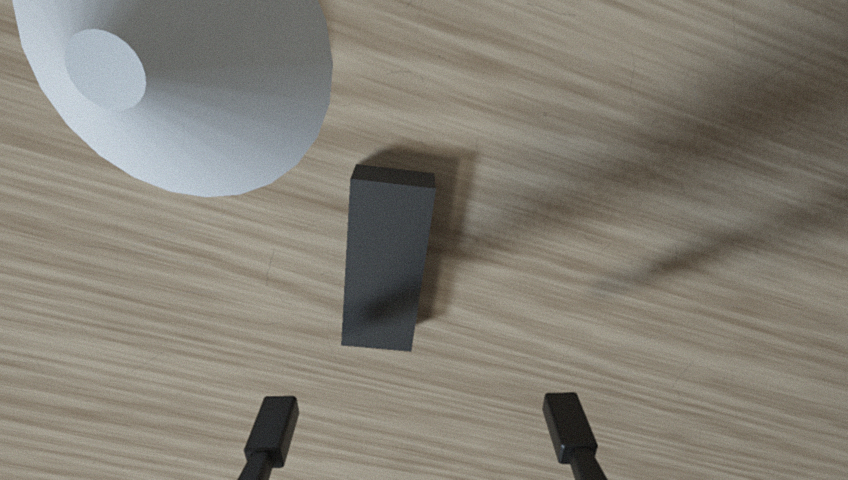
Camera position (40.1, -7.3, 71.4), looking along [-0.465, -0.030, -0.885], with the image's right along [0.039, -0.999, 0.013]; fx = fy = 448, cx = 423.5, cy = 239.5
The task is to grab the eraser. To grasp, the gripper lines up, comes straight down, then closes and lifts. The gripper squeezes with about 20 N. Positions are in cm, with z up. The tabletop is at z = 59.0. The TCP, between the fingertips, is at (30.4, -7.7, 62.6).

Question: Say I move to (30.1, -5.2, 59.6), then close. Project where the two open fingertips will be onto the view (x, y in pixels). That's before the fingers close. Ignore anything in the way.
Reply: (244, 338) and (444, 335)

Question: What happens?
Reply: A finger catches its edge, and pushes it aside.

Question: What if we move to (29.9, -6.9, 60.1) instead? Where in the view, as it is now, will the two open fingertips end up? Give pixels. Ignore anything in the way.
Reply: (292, 354) and (496, 352)

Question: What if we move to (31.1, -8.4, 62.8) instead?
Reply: (318, 391) and (572, 388)

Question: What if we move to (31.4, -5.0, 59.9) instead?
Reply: (228, 311) and (441, 308)

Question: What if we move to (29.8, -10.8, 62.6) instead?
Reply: (410, 421) and (647, 418)
